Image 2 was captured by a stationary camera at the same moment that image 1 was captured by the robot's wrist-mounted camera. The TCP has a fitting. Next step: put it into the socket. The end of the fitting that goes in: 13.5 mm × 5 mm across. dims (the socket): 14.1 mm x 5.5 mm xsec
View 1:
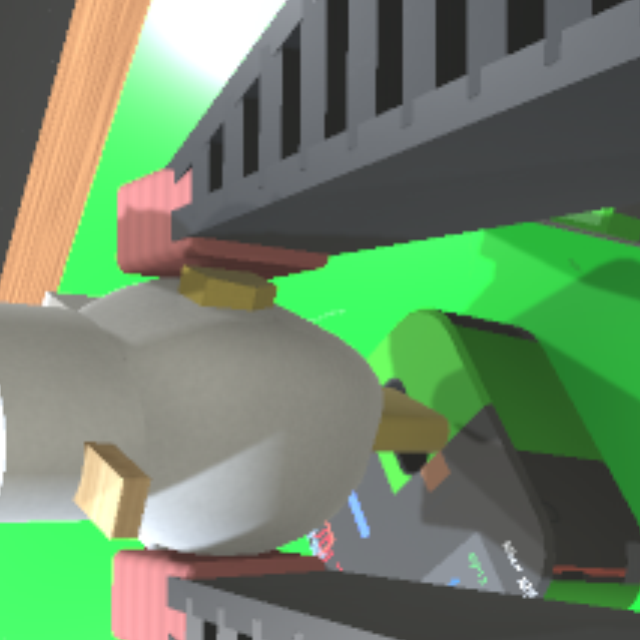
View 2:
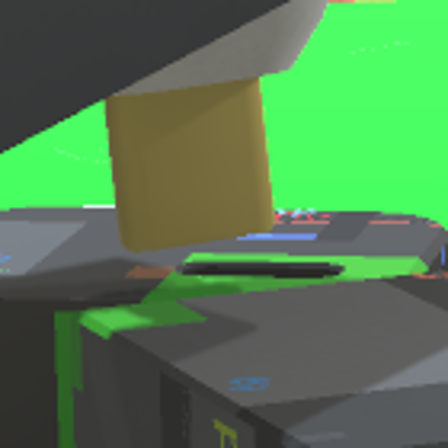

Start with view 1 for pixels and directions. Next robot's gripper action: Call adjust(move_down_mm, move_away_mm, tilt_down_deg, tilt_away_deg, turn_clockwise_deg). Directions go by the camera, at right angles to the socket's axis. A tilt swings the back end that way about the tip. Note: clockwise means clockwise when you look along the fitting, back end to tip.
adjust(1.1, 7.0, -5, 3, 31)
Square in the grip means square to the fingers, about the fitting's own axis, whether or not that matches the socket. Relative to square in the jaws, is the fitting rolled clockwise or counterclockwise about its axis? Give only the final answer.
clockwise
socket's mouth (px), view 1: (401, 426)
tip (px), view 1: (415, 419)
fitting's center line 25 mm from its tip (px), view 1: (256, 414)
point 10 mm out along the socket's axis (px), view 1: (343, 418)
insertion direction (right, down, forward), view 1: [0.86, 0.10, 0.50]
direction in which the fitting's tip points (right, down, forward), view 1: [0.84, 0.02, 0.54]
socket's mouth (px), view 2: (259, 269)
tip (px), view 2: (198, 238)
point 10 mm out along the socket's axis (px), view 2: (256, 155)
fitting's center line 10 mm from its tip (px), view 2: (185, 123)
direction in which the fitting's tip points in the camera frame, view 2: [0.10, 0.98, 0.18]
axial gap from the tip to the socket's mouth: 3.8 mm
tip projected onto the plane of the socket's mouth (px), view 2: (199, 282)
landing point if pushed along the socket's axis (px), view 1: (437, 422)
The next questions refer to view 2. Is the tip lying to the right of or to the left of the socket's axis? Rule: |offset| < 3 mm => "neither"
left
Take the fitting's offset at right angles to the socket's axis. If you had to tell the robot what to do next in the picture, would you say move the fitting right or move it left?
I'd say move it right.
